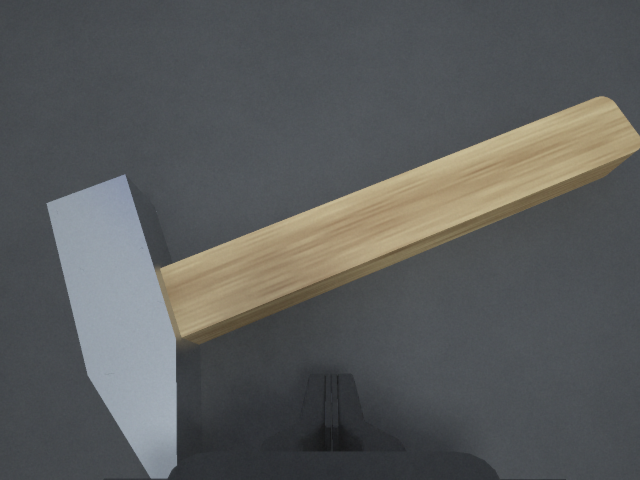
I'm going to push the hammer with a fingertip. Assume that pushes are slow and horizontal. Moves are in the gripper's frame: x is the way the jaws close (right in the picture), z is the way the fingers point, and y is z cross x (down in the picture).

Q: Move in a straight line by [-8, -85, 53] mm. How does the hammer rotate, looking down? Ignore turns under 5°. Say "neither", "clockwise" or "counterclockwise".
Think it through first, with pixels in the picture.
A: The push goes from [331, 399] to [308, 137].
In the picture, it goes mostly up.
The center of mass is at [163, 301].
The push's line passes right of the center of mass.
Pushing up, right of the center of mass, turns it counterclockwise.
Answer: counterclockwise
